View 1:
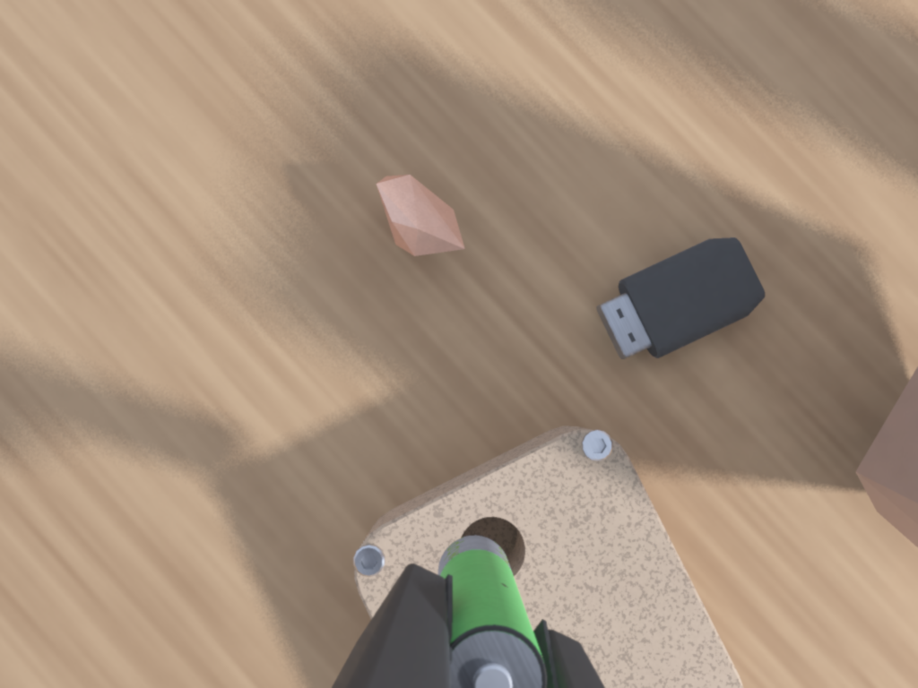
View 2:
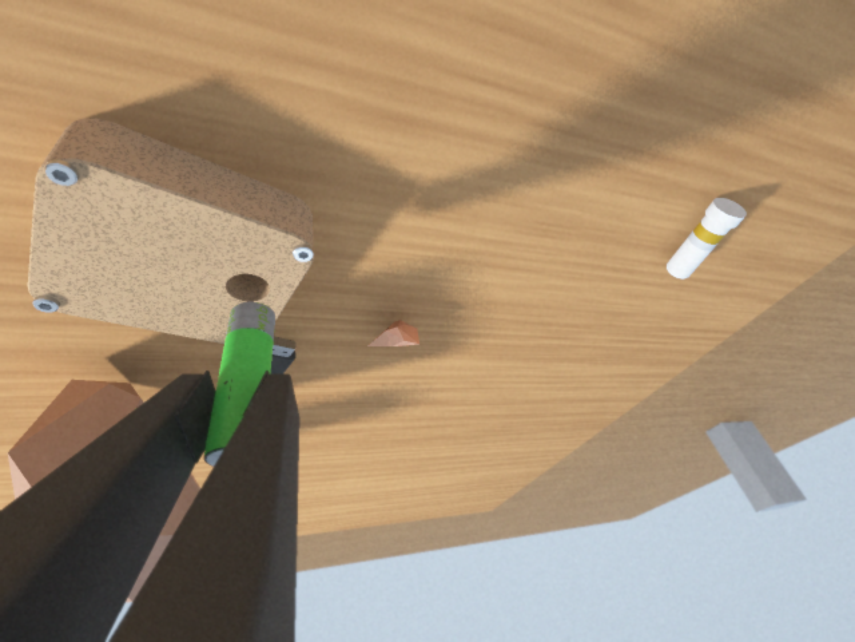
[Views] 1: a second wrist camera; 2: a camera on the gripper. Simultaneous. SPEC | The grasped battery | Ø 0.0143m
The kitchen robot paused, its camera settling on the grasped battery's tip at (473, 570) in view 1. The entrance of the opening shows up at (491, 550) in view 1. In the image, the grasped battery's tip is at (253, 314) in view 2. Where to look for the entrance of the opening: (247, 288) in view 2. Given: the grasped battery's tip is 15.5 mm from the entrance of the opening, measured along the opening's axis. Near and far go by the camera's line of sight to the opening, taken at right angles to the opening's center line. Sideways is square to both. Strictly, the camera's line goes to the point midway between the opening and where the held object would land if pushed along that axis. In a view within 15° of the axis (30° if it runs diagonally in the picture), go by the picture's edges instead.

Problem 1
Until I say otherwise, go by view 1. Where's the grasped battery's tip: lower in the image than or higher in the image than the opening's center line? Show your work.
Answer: Tip at (473, 570), opening at (491, 550)
Gap along the axis ≈ 15.5 mm
Pushed straight in, it lands at (471, 553)
Its miss has a component of 2.9 px toward the bottom of the picture
Scale that way ≈ 4.58 px/mm
Offset = 2.9 / 4.58 = 0.6 mm
So: lower
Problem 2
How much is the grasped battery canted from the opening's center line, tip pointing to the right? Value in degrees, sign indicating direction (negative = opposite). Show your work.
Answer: Tip at (473, 570)
50 mm back along its center line: (491, 682)
If it were straight, that would be at (486, 666)
The difference has a component of 5.7 px to the right
At about 7.78 px/mm, that's 5.7 / 7.78 = 0.7 mm
Its back end leans asin(0.7 / 50) = 1° that way, so its tip points to the left
So: -1
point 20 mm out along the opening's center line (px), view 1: (497, 573)
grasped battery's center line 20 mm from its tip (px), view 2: (246, 364)
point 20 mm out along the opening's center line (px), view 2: (243, 331)
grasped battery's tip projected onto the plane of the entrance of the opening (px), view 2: (256, 281)
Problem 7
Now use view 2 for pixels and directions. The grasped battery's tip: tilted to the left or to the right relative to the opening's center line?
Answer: right
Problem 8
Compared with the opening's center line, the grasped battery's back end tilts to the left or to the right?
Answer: left
